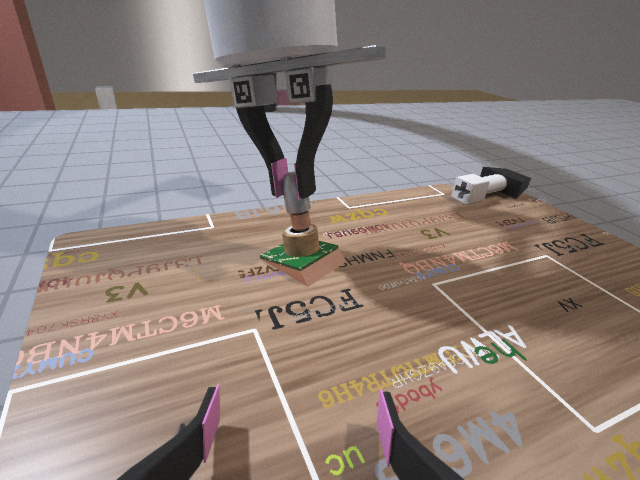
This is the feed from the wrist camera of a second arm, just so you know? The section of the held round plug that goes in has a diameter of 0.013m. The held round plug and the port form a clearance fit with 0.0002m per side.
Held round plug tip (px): (302, 228)
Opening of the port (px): (299, 229)
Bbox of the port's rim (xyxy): [289, 225, 309, 233]
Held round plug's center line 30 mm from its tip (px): (294, 186)
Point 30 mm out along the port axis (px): (293, 187)
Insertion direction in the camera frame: [0.10, 0.91, 0.40]
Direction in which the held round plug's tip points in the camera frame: [0.15, 0.91, 0.38]
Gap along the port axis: 0 mm
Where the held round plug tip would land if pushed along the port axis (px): (302, 229)
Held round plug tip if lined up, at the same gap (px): (299, 228)
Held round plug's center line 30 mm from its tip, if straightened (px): (296, 186)
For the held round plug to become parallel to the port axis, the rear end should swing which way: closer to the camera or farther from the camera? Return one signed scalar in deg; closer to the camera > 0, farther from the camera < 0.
1
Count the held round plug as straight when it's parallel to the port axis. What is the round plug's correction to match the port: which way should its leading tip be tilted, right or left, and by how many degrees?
Left, 3 degrees
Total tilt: 3°
